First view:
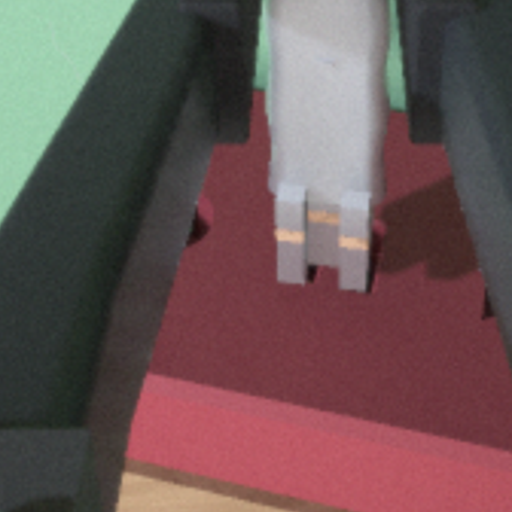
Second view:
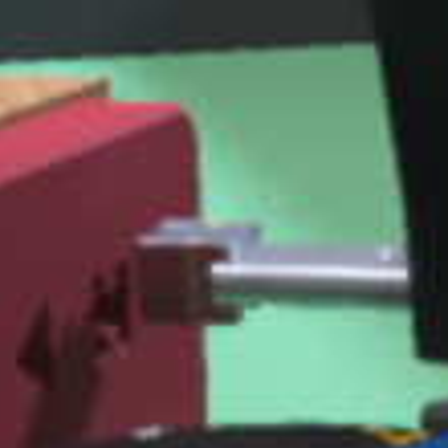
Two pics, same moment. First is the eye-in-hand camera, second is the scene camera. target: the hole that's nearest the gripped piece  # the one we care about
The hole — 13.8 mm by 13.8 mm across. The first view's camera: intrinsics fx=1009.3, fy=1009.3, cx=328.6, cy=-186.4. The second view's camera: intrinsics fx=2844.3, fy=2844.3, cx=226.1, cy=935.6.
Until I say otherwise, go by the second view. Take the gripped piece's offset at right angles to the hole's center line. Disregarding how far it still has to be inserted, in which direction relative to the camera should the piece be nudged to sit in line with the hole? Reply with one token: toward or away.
away

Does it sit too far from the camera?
No.

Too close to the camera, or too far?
Too close.

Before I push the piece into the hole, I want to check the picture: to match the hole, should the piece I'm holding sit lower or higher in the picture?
lower

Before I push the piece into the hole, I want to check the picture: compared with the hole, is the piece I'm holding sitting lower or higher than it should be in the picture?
higher

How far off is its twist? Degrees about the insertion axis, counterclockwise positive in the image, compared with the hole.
+5.5
